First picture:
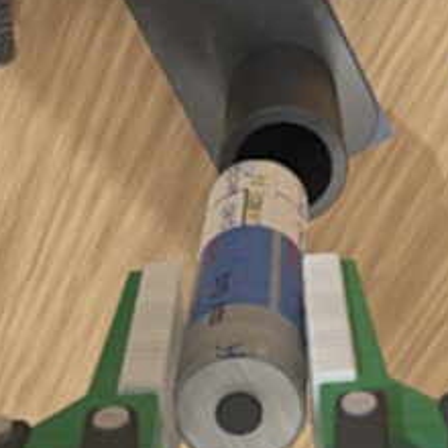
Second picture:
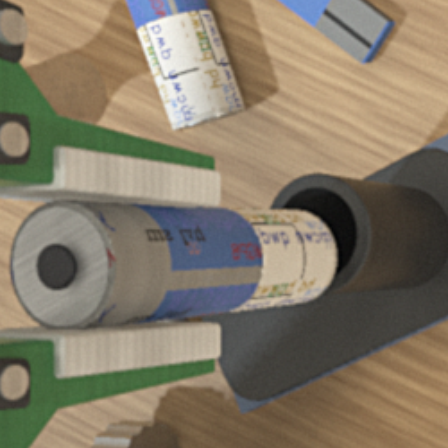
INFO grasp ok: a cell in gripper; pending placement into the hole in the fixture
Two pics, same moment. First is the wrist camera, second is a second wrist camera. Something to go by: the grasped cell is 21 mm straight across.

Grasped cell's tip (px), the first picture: (258, 204)
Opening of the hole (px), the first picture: (283, 168)
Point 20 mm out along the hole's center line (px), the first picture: (283, 207)
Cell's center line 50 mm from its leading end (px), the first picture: (246, 336)
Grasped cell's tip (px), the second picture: (296, 256)
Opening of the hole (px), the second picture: (315, 234)
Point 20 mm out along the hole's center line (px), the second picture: (268, 232)
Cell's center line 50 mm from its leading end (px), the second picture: (146, 263)
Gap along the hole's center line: 1.27 cm
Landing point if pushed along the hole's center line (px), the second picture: (325, 256)
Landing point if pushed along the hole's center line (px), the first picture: (259, 179)
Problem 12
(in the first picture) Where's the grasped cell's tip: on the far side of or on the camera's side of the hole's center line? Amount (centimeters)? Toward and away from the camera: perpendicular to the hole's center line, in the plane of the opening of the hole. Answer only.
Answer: Far side, 0.29 cm
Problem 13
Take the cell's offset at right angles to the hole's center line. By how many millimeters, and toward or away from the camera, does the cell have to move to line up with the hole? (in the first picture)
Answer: 2.9 mm toward the camera.
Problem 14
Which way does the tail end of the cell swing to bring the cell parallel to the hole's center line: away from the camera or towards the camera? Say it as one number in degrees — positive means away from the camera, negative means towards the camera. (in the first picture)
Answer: -1
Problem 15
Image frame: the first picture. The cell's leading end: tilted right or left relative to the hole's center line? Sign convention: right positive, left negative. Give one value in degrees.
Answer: 1
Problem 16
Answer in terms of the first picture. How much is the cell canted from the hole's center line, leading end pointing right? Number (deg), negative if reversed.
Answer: 1
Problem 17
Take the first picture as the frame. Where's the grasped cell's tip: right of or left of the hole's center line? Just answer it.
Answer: Left
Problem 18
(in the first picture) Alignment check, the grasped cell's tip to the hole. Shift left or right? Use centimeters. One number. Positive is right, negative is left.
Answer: 0.53
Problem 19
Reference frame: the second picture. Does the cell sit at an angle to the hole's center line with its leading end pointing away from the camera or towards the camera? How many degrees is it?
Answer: Away, 1°
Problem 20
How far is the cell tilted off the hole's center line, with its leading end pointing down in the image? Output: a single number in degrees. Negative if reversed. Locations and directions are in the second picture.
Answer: -1
